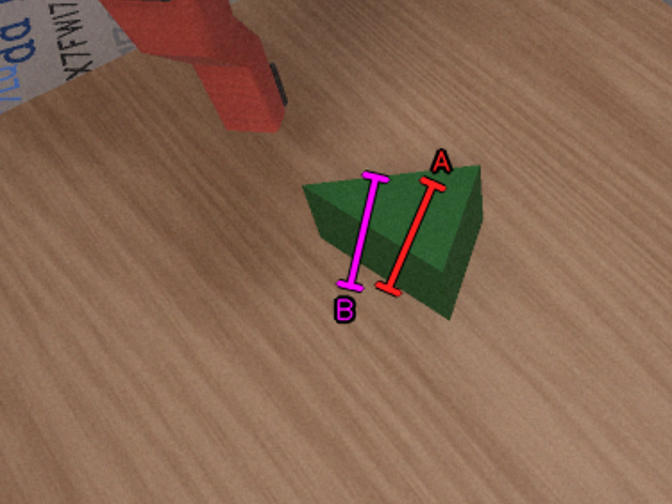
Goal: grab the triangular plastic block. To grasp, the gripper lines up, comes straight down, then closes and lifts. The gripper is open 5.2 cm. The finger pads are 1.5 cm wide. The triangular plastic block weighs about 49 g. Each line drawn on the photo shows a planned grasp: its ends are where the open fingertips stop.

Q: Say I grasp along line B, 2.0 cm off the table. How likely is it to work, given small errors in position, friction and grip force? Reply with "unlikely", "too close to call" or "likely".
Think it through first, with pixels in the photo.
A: Open fingertips: (350, 285) and (375, 177)
Way in: clear.
The fingers overlap it by 1.4 cm from their tips.
Width at the pads: 2.4 cm
Once gripped, the pads press on it about 20° from head-on.
Weight: about 49 g
Center of mass: (412, 232), 1.8 cm horizontally from the middle of where it's gripped
The pads can hold that.
Answer: likely
